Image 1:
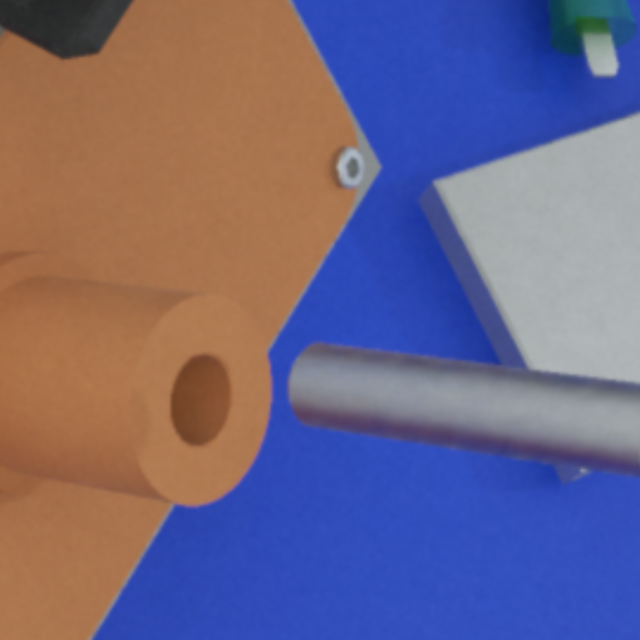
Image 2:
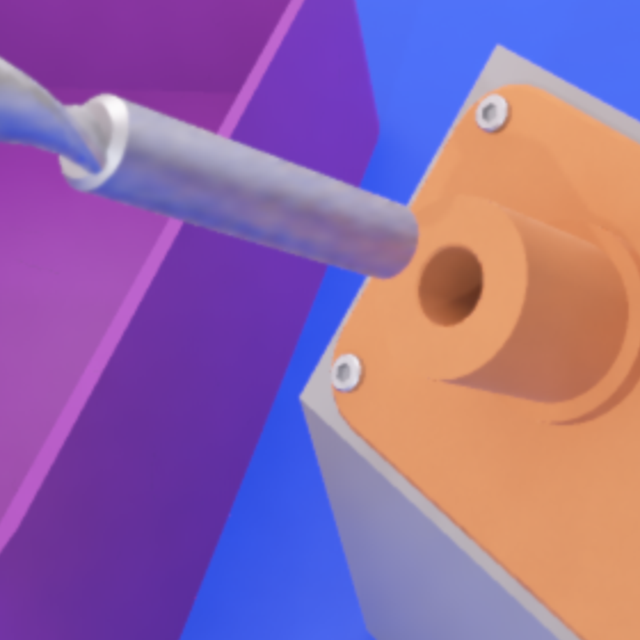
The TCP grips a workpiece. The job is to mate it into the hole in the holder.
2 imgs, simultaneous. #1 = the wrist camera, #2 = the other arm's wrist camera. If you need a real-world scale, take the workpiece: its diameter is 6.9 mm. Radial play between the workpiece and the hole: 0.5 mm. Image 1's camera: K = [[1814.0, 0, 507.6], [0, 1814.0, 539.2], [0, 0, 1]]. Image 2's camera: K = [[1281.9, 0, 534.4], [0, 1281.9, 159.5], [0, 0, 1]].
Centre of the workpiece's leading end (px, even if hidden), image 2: (393, 242)
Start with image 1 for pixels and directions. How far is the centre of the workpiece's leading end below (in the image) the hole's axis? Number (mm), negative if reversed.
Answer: -2.7
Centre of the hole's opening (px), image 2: (448, 285)
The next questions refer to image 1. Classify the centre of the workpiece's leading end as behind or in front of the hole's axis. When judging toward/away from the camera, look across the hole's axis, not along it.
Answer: In front
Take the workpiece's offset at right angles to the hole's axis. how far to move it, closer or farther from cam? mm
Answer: farther, 1.3 mm
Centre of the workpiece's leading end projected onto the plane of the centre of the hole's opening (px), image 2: (471, 269)
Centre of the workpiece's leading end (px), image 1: (308, 383)
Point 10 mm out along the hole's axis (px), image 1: (296, 415)
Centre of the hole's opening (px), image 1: (203, 400)
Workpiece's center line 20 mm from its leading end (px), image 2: (226, 186)
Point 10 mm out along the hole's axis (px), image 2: (382, 265)
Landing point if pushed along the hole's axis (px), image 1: (197, 368)
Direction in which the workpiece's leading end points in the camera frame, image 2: [0.55, 0.26, 0.79]
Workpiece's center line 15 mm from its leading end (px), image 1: (463, 405)
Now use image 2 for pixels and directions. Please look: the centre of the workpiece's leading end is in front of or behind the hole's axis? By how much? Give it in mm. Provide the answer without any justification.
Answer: In front, 2.1 mm
